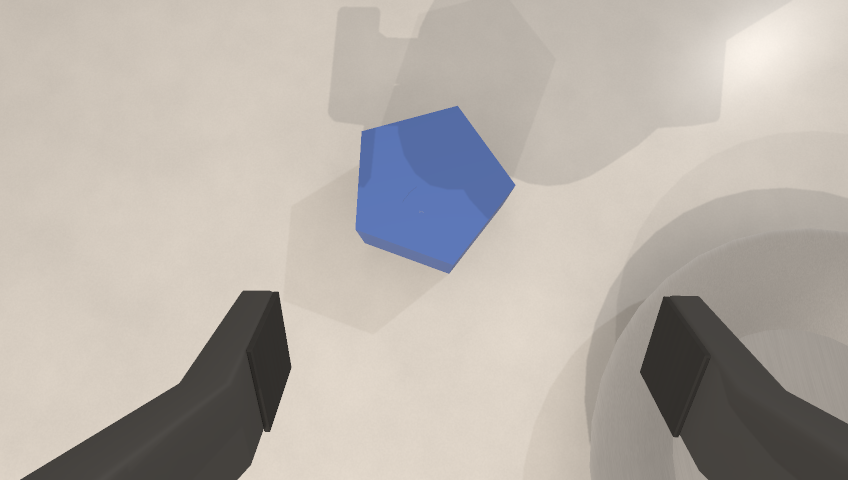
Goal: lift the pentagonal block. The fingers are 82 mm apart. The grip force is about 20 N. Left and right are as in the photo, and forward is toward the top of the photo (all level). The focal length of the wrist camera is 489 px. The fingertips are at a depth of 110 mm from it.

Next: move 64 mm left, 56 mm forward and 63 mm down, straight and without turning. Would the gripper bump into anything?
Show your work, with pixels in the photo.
Path of the gripper's tip: (468, 333) to (278, 178)
Height above the table: 93 mm to 30 mm
After 96 mm, a finger hits the pentagonal block at (424, 217).
Answer: Yes.

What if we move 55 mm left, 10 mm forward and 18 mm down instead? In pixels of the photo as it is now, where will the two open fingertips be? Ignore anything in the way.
(98, 290) and (409, 294)

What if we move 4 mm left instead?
(266, 330) and (630, 335)

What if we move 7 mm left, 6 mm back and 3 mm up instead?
(249, 357) and (626, 362)

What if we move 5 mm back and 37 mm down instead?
(319, 347) and (594, 351)

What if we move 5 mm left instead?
(265, 330) and (630, 335)

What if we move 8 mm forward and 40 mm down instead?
(323, 302) and (589, 305)
